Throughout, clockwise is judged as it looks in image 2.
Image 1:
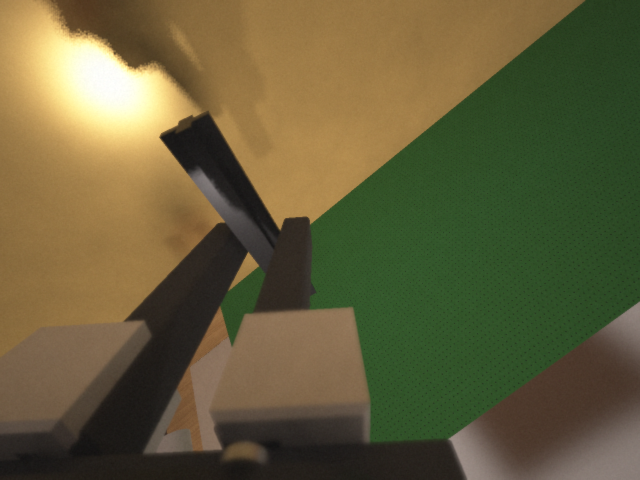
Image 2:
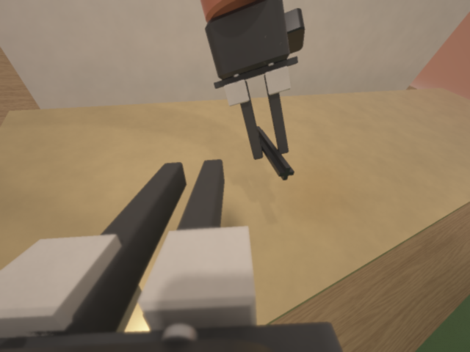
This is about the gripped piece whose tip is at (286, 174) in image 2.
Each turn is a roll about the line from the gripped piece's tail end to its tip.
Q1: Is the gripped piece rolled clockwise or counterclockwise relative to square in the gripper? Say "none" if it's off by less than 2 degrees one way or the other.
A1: Clockwise
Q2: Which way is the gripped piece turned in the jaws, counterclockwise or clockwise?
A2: Clockwise
